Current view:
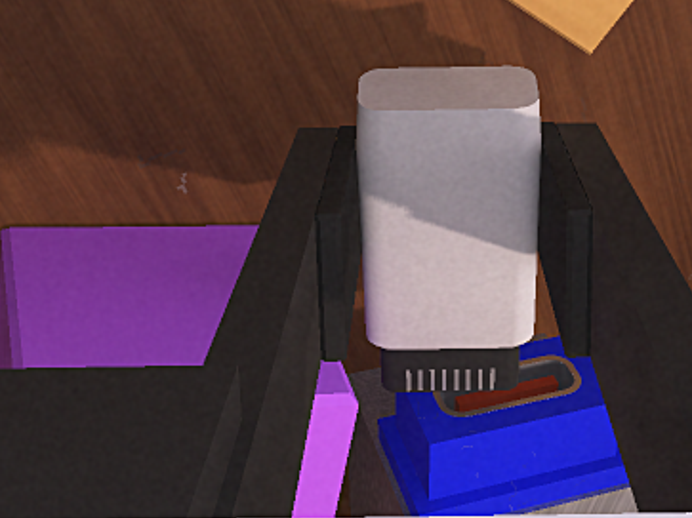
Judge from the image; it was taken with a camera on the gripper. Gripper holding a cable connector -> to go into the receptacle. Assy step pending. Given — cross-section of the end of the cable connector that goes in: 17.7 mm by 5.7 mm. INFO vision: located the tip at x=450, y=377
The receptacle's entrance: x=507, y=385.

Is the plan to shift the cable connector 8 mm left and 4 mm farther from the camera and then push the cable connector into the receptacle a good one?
No. That move goes the wrong way. Roll the cable connector 17.9° counterclockwise, as seen from its rear end. Shift the cable connector 8 mm right and 4 mm farther from the camera. Then slide it straight in.

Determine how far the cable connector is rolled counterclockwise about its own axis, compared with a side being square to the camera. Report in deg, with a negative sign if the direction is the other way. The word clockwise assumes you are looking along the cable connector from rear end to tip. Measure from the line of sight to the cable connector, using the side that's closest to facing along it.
1.0
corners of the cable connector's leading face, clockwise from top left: x=382, y=364, x=516, y=362, x=519, y=391, x=381, y=393
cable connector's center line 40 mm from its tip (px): x=447, y=110
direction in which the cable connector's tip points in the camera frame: [0.02, 0.83, 0.55]
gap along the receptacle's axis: 4 mm
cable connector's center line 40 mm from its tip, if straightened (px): x=456, y=108
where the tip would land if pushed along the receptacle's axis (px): x=449, y=401
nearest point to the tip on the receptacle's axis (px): x=508, y=361
